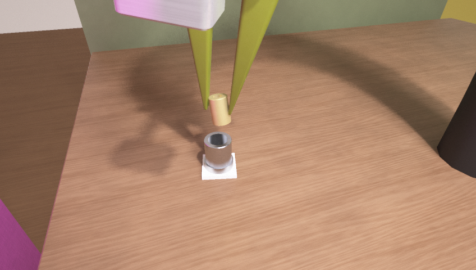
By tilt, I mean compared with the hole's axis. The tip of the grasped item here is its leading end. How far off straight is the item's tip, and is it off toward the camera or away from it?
10°, toward the camera
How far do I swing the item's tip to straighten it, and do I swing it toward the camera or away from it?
10°, away from the camera
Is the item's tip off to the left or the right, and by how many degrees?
The right, 7°
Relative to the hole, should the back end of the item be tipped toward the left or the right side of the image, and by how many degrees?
Toward the right side, 7 degrees
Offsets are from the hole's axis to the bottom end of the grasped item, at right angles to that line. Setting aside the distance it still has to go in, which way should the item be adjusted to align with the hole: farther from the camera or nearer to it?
Nearer
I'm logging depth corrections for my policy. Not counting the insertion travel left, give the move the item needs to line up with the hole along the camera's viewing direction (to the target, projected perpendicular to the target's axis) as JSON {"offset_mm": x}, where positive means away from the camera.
{"offset_mm": -6.0}
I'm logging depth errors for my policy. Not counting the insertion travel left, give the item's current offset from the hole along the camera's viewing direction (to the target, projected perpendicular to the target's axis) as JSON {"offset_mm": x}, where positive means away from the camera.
{"offset_mm": 6.0}
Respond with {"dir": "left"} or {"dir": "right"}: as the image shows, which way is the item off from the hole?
{"dir": "right"}
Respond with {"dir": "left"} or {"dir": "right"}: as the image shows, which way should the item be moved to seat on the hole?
{"dir": "left"}
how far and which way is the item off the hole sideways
4.9 mm right
